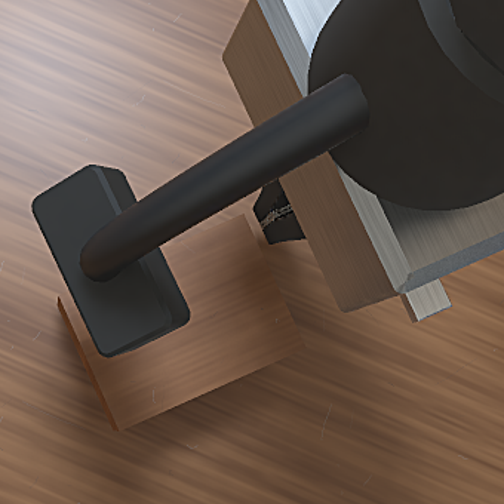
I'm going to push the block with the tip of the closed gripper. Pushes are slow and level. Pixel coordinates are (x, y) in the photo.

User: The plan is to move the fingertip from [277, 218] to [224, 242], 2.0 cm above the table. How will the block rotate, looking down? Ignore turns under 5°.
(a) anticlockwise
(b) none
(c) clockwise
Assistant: a

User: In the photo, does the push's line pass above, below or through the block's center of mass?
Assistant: Above it

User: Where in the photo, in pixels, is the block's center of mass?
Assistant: [176, 325]

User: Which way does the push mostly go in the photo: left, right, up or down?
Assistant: left
